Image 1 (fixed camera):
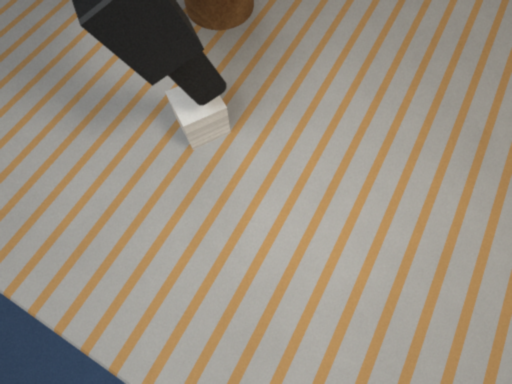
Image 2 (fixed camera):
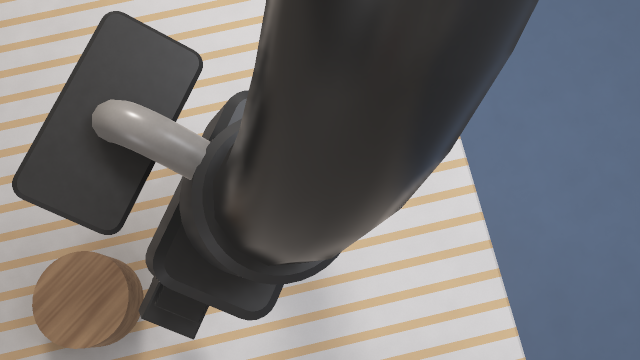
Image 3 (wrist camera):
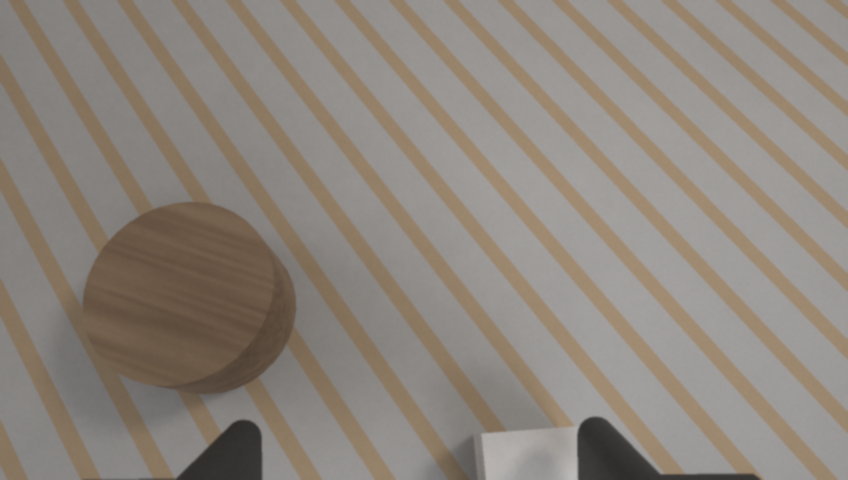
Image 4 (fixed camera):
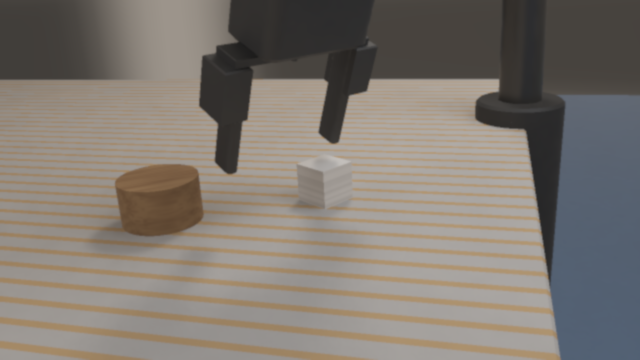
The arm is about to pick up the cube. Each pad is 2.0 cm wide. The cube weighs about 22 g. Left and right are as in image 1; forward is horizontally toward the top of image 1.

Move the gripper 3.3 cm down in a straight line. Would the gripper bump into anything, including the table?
Yes.
